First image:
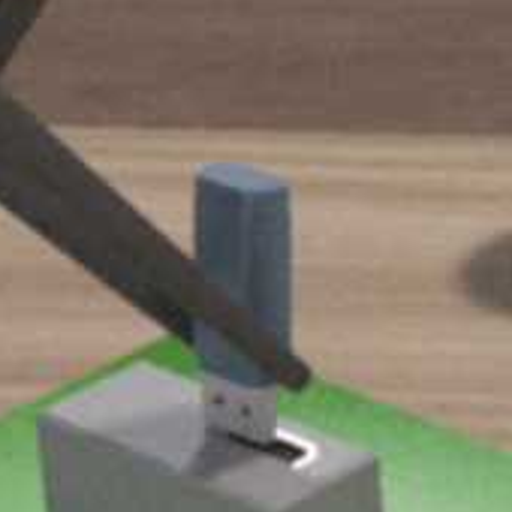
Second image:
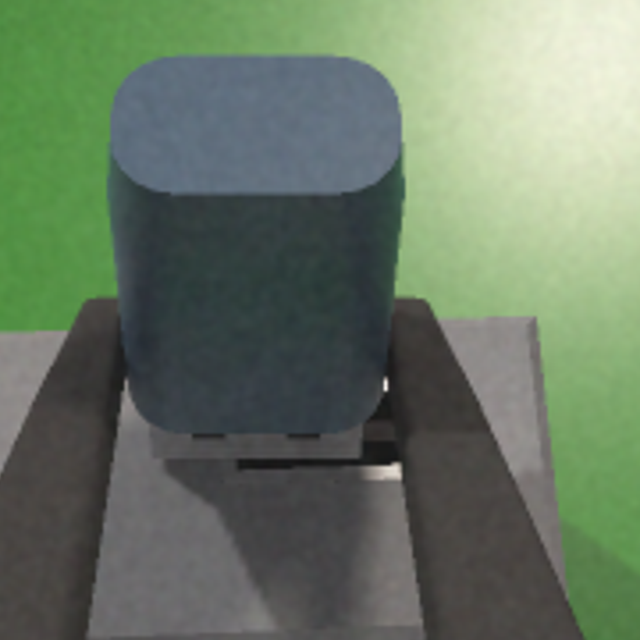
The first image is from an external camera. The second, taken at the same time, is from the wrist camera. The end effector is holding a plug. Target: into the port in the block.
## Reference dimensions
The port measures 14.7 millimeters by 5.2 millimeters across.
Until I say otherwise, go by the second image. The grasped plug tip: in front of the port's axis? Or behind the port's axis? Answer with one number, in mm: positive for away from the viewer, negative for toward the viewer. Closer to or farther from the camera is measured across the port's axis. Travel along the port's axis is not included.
-1.7
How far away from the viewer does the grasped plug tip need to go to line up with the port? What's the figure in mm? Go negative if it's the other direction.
1.7
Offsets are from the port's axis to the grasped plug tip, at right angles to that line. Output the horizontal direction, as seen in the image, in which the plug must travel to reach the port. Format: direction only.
right
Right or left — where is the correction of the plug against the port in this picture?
Right
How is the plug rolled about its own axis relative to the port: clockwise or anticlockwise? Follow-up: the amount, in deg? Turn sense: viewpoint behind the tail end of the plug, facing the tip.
3.1 deg clockwise
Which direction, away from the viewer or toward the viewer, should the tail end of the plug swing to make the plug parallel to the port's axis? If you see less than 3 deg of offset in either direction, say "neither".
Toward
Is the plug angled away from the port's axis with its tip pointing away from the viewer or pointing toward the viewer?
Toward
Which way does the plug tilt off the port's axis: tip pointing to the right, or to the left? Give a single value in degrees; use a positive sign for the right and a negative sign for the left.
4.8
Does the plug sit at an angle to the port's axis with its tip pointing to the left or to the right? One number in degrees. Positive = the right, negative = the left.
4.8
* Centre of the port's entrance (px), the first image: (271, 444)
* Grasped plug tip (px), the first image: (244, 429)
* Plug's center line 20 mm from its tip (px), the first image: (242, 302)
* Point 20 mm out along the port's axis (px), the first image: (260, 324)
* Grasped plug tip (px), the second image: (256, 429)
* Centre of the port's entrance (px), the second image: (341, 429)
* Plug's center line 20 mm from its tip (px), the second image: (256, 292)
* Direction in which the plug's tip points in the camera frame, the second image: [0.00, 0.58, 0.82]
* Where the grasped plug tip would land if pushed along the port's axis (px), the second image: (255, 432)
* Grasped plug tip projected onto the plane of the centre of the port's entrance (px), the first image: (244, 433)
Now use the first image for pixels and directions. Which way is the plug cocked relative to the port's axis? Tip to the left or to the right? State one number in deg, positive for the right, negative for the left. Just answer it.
-4.7
